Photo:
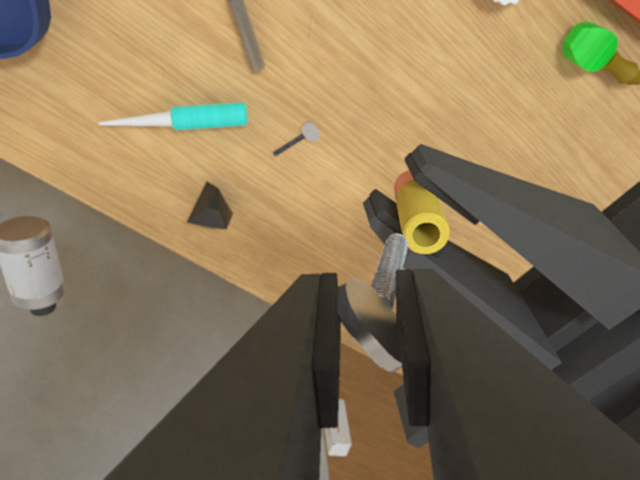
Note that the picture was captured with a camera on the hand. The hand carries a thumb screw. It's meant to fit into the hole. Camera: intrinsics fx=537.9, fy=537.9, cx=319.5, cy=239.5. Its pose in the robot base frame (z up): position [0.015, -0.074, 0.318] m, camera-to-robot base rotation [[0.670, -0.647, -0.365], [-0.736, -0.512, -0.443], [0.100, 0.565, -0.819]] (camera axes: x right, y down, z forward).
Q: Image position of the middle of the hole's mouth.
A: (426, 234)
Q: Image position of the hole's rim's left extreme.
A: (412, 237)
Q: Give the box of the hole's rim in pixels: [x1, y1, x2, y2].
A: [412, 222, 440, 247]
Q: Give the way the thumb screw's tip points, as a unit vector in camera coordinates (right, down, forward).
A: [0.24, -0.37, 0.90]
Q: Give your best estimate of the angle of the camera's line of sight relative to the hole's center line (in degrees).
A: 27.2
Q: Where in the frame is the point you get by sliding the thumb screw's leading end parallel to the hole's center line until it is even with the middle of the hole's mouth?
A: (395, 235)
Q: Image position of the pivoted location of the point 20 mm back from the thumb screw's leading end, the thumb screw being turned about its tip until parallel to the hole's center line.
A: (407, 306)
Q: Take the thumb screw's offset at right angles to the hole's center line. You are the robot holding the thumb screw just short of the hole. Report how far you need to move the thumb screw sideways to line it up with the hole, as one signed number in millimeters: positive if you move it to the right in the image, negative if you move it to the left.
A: +5.4 mm
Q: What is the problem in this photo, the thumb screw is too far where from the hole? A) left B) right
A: A
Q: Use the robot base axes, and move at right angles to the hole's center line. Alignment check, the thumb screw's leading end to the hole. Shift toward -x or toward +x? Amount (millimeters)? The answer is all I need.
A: 3.8 mm +x
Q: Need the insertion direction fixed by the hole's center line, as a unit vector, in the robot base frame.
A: [0.00, -0.20, -0.98]
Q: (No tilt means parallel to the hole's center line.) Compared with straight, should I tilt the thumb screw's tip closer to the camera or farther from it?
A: Closer to the camera.
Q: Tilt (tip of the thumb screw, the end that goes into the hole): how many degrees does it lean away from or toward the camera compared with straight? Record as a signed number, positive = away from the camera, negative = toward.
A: 6.8°
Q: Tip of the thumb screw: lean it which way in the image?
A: Left
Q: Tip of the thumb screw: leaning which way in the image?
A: Right
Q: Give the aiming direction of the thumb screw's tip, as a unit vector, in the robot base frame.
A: [0.07, -0.38, -0.92]
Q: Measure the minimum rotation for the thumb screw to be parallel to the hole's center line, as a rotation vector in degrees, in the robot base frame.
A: [11, 4, -1]
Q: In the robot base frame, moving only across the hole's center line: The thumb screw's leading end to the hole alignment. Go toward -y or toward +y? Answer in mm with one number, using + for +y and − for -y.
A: -3.9
